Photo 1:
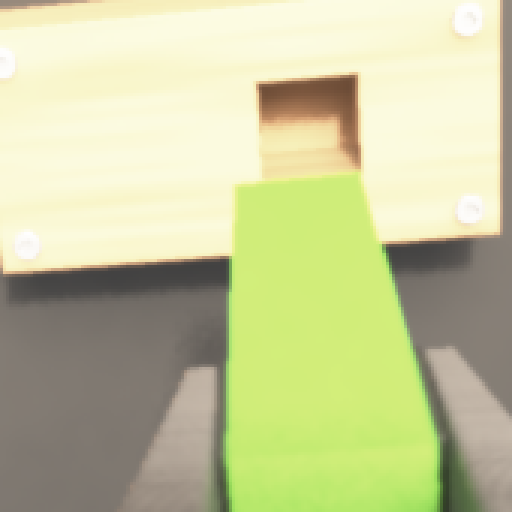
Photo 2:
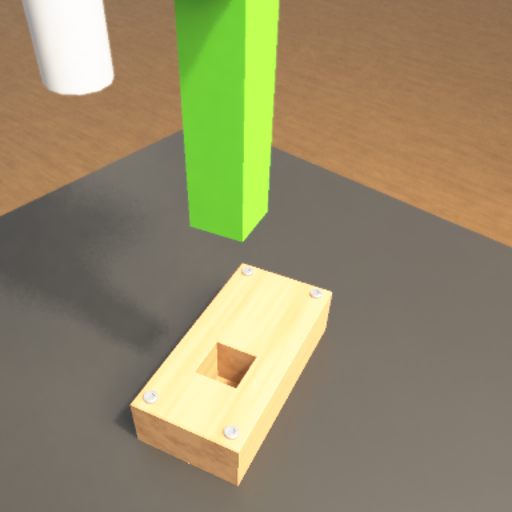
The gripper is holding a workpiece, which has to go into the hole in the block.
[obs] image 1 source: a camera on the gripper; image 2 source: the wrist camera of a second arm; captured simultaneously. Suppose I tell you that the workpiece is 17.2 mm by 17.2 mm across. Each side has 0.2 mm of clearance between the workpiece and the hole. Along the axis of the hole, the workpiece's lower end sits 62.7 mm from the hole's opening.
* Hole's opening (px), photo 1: (309, 130)
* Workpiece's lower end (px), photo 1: (301, 238)
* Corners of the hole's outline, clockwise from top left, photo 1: (256, 84), (358, 75), (362, 174), (263, 183)
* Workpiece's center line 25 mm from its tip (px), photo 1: (308, 299)
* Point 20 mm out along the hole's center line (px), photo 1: (314, 158)
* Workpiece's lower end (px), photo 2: (229, 218)
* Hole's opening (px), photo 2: (225, 363)
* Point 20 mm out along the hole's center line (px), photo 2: (225, 326)
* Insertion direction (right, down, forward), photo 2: [0.00, 0.67, 0.74]
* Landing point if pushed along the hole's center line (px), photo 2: (230, 356)
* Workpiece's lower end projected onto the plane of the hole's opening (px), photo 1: (288, 132)
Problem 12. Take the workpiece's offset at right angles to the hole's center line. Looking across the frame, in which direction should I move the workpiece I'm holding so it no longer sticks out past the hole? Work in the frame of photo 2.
To the left.
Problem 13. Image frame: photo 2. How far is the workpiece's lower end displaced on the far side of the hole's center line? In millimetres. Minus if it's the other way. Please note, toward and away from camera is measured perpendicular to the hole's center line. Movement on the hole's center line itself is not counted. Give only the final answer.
+3
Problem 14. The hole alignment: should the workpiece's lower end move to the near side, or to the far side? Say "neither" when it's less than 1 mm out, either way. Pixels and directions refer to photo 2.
Near side
